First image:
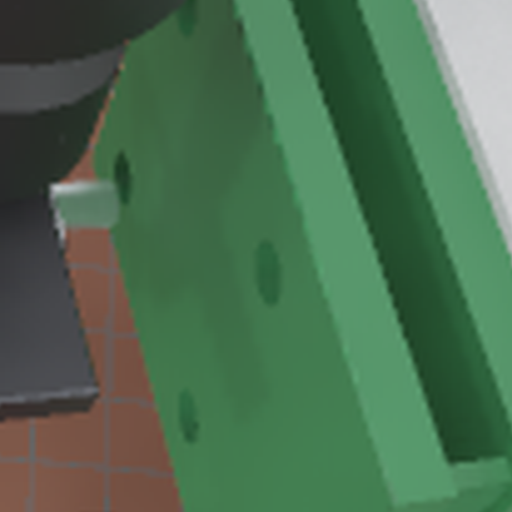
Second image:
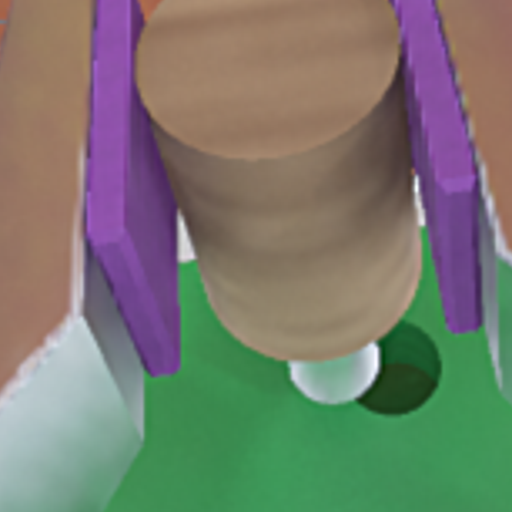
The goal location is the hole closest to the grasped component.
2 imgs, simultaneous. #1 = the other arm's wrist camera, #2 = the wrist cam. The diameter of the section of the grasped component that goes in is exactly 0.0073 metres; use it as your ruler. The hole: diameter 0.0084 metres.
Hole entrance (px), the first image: (122, 178)
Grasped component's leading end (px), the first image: (111, 203)
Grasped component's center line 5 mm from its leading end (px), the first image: (80, 205)
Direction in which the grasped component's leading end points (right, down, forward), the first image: [0.98, -0.11, 0.18]
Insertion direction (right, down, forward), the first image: [0.98, -0.12, 0.14]
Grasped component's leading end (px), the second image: (333, 360)
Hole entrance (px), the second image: (390, 365)
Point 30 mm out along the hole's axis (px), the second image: (356, 135)
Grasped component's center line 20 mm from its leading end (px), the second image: (304, 223)
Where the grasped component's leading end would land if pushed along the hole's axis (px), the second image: (337, 379)
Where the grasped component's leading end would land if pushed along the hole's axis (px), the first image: (130, 201)
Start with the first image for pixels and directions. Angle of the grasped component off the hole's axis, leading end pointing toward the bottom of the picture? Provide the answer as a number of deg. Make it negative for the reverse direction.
1
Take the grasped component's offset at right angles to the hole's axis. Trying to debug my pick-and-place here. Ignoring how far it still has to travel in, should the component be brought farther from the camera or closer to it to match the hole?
Farther
